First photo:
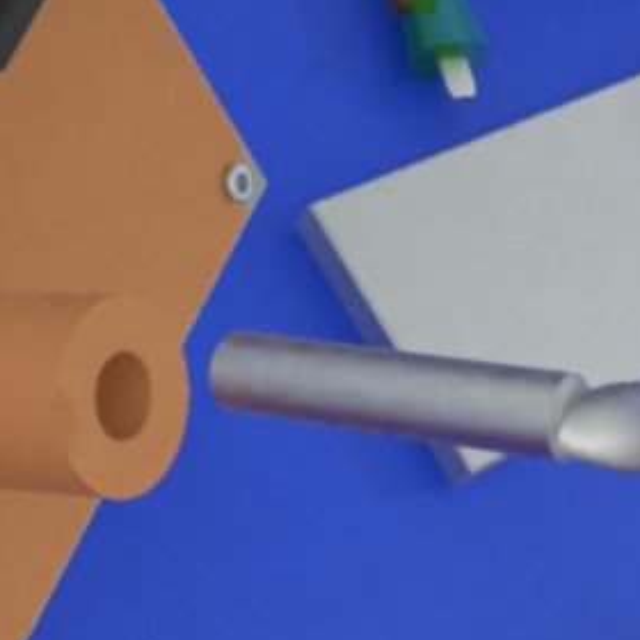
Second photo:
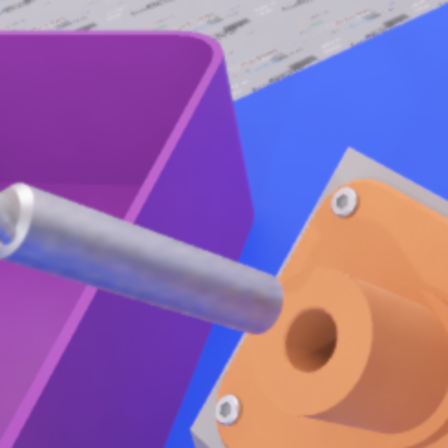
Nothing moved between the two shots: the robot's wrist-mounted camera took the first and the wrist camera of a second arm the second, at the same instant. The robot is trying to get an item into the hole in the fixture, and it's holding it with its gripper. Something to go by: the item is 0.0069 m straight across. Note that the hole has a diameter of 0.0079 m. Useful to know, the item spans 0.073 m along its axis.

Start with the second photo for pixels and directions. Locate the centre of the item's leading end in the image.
(265, 305)
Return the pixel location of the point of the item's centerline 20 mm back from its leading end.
(120, 257)
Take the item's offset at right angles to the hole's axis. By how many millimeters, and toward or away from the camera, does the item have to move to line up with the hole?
2.1 mm away from the camera.
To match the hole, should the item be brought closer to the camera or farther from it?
Farther
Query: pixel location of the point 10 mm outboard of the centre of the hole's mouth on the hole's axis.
(256, 323)
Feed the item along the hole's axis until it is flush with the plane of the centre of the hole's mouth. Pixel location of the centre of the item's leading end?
(328, 326)
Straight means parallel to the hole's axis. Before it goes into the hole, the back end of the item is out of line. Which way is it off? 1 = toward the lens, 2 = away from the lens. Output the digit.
2
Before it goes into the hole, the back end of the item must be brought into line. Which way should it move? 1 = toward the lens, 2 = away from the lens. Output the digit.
1
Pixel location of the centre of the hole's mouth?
(309, 340)
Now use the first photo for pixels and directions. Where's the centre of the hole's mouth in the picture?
(126, 397)
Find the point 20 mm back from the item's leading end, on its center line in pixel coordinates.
(431, 398)
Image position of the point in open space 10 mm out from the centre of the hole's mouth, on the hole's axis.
(218, 402)
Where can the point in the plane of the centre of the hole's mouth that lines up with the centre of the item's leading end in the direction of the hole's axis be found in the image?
(118, 365)
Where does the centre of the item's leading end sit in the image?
(229, 370)
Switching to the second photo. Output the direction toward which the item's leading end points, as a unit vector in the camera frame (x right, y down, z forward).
[0.61, 0.28, 0.74]
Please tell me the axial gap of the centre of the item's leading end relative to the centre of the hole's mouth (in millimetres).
11.9
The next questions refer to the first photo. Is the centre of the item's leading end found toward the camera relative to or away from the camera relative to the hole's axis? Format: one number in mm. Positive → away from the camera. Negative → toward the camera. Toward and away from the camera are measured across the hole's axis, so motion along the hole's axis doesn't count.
-1.2
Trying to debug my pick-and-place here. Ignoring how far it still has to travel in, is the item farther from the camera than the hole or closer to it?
Closer
